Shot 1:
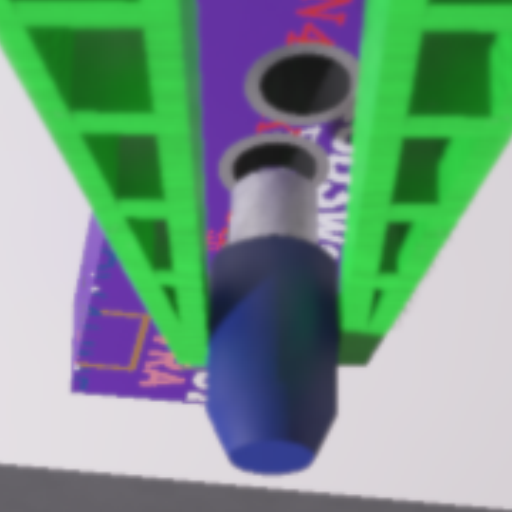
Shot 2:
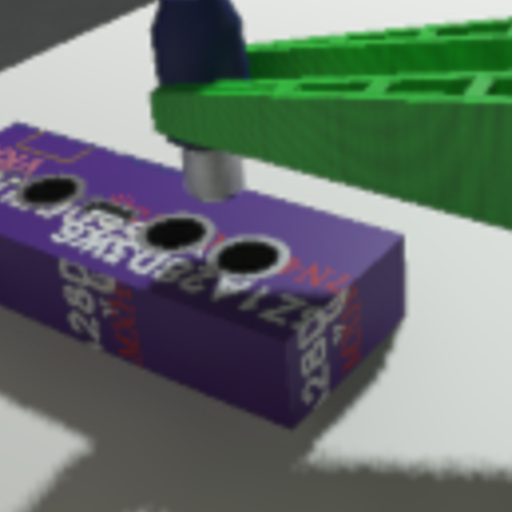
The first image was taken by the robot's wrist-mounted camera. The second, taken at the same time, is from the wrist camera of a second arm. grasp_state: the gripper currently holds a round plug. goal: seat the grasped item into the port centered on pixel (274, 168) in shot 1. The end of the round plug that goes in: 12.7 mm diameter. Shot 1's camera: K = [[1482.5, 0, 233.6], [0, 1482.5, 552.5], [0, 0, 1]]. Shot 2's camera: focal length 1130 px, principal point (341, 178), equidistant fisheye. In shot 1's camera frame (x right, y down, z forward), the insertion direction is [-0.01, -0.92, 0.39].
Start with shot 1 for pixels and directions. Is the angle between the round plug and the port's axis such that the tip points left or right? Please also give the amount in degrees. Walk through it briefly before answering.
Tip at (275, 185)
30 mm back along its center line: (272, 370)
If it were straight, that would be at (281, 365)
The difference has a component of 8.6 px left
At about 7.25 px/mm, that's 8.6 / 7.25 = 1.2 mm
Its rear end leans asin(1.2 / 30) = 2° that way, so its tip points right
Answer: 2° right
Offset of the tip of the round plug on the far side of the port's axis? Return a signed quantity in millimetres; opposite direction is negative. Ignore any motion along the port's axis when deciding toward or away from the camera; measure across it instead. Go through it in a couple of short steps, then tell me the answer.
Shot 1: tip at (275, 185), port at (274, 168)
Shot 2: tip at (217, 193), port at (175, 233)
Let g be the gap along the axis, d the offset away from shot 1's camera, and s the offset to the right in shot 1
s ≈ 0.1 mm
In shot 1 it looks 2.3 mm out along the axis: 0.79 g + 0.61 d = 2.3
In shot 2 it looks 9.6 mm across the axis (right is positive): -0.87 d - 0.49 s = 9.6
Solving: g = 11.5 mm, d = -11.1 mm
Answer: -11.1
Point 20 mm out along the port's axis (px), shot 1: (277, 278)
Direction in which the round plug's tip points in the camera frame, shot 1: [0.02, -0.94, 0.34]
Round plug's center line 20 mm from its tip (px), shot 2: (205, 102)
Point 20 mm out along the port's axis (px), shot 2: (165, 149)
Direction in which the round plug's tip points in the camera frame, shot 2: [0.07, 0.90, 0.42]
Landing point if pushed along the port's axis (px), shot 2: (221, 240)
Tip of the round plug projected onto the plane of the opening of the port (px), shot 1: (273, 122)
